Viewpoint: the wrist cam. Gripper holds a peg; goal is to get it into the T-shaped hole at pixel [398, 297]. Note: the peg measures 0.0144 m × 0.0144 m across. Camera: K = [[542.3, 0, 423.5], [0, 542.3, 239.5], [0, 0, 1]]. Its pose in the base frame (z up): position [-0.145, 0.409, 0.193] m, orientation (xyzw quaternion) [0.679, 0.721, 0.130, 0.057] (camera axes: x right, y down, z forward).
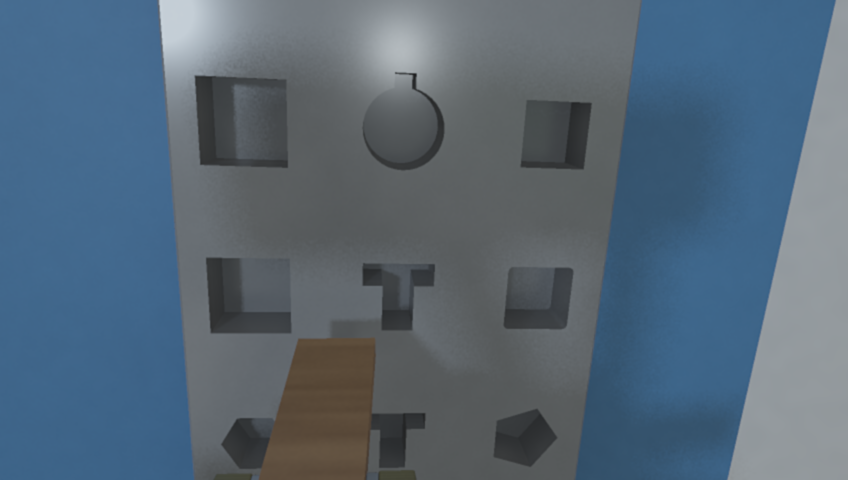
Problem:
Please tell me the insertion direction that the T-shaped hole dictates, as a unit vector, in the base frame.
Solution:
[0.00, 0.00, -1.00]
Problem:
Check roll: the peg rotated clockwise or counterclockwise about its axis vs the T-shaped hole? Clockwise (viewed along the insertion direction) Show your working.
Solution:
Across its tip, its midline runs from (301, 368) to (376, 367)
Matched to the T-shaped hole, that would run from (301, 367) to (376, 369)
So it's rolled about 3° counterclockwise
Final answer: Counterclockwise
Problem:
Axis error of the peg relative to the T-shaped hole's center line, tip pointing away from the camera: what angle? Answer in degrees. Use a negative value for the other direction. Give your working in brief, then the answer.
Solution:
If it were straight, the peg would be seen about 29° from end-on
It's seen about 40° from end-on
Its rear end leans 40 - 29 = 11° farther from the camera, so its tip points closer to the camera
Final answer: -11
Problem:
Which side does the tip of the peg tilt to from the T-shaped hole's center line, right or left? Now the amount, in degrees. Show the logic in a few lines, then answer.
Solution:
Tip at (339, 368)
20 mm back along its center line: (325, 450)
If it were straight, that would be at (332, 430)
The difference has a component of 6.7 px left
At about 6.34 px/mm, that's 6.7 / 6.34 = 1.1 mm
Its rear end leans asin(1.1 / 20) = 3° that way, so its tip points right
Final answer: 3 degrees right
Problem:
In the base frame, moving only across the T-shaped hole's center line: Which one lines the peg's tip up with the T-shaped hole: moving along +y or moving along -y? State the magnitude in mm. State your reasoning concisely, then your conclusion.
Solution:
Move right ≈ 11.9 mm, along [-0.05, 1.00, 0.00]
Move farther from the camera ≈ -9.7 mm, along [1.00, 0.05, 0.00]
y: 11.9 × 1.0 + -9.7 × 0.05 = 11.4 mm
Final answer: 11.4 mm +y
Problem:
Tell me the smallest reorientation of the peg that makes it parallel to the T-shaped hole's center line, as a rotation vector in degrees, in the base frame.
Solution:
[-3, -11, 0]
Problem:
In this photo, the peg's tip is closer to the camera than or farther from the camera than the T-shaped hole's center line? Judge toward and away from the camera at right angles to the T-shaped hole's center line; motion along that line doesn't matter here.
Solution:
Farther
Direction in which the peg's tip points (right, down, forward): [-0.03, -0.45, 0.89]
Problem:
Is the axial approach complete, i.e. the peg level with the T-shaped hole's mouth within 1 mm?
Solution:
No
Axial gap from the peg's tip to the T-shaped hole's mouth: 12.3 mm
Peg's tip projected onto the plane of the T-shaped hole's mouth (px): (342, 340)
